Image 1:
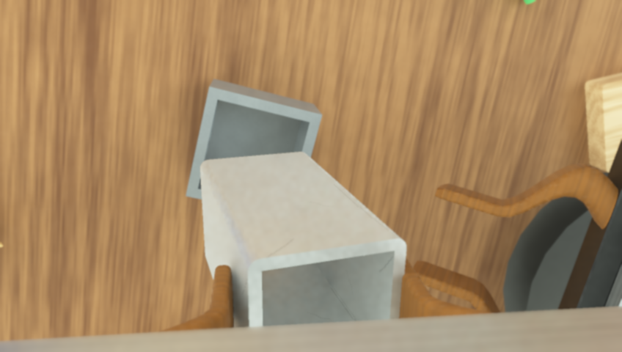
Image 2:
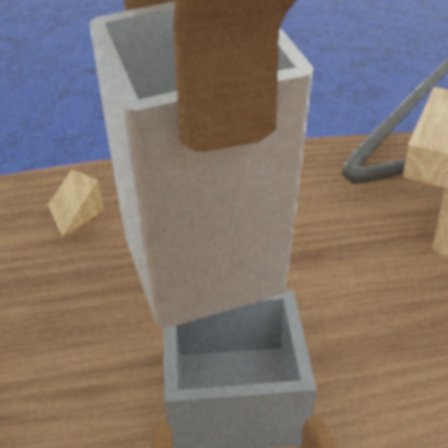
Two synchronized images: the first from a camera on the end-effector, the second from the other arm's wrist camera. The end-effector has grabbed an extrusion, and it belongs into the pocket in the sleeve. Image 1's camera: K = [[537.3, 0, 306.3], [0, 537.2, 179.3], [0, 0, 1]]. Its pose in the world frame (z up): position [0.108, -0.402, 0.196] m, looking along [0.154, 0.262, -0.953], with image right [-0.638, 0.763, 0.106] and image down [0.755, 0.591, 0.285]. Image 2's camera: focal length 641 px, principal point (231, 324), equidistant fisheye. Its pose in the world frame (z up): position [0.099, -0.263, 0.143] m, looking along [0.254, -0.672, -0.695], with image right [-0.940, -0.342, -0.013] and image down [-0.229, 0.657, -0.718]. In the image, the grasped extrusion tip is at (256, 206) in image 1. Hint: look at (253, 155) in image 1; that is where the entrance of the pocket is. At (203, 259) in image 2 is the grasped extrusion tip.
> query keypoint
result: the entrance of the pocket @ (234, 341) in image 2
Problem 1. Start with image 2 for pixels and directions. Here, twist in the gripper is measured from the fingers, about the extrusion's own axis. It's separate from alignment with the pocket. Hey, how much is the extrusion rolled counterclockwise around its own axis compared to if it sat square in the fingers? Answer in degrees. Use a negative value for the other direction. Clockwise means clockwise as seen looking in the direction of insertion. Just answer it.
0
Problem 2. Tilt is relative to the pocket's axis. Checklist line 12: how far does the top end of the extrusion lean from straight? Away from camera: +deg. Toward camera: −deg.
-13°
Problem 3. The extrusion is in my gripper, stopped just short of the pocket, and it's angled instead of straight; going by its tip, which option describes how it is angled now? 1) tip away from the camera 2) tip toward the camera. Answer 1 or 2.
1
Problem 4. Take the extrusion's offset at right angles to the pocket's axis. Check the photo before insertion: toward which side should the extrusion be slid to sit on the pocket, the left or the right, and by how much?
The right, 6.9 mm
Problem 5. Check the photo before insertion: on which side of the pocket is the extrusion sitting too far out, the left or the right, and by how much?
The left, 6.9 mm
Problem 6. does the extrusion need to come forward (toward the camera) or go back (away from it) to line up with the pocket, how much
back, 2.6 mm
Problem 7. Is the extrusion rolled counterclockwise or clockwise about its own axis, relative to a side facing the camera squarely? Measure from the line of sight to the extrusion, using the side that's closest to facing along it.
counterclockwise
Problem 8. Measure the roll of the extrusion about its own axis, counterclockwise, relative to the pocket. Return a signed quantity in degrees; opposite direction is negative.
15
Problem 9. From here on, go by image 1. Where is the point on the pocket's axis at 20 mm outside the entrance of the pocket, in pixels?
(254, 172)
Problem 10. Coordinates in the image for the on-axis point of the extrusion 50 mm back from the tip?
(316, 300)
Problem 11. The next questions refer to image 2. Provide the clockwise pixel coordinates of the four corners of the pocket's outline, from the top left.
(174, 306), (283, 298), (301, 380), (177, 389)
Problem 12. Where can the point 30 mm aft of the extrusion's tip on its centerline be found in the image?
(198, 161)
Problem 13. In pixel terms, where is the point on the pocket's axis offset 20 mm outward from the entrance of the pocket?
(233, 283)
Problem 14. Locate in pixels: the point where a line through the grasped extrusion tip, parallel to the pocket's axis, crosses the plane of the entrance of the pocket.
(208, 349)
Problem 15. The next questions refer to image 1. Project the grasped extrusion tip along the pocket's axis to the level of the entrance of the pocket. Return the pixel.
(255, 177)
